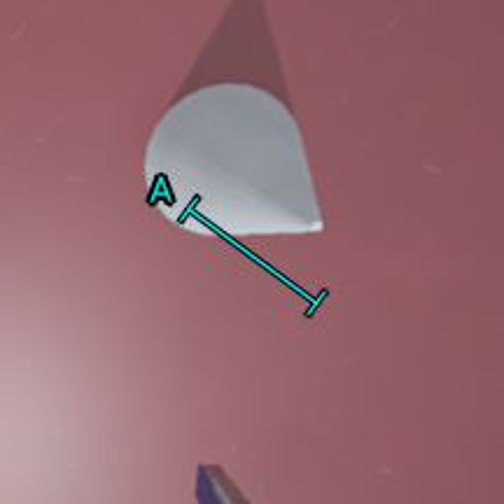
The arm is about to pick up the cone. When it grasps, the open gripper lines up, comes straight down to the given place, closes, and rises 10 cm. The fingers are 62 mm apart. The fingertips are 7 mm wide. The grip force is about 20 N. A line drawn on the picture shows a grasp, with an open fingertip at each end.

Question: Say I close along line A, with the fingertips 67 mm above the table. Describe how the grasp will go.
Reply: The fingers miss it, and close on air.
